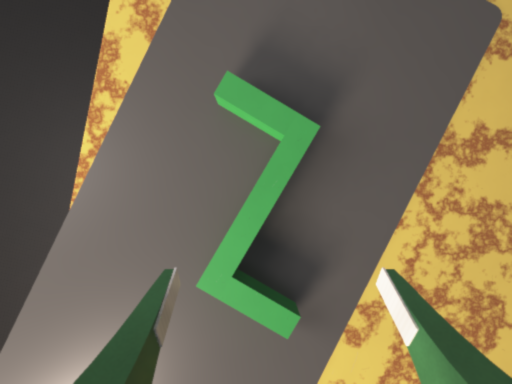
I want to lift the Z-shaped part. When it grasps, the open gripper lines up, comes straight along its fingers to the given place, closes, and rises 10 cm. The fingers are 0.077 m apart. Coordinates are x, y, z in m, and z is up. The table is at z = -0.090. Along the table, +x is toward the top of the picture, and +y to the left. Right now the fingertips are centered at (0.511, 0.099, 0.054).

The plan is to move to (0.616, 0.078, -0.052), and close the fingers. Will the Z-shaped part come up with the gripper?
No.

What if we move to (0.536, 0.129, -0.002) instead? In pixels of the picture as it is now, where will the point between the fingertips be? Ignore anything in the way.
(220, 201)

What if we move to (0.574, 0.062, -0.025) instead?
(321, 145)

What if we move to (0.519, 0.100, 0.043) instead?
(274, 248)

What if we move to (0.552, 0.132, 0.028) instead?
(205, 172)

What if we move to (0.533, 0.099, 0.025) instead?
(273, 211)

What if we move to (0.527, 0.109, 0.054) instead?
(253, 232)

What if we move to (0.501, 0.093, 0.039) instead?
(288, 284)
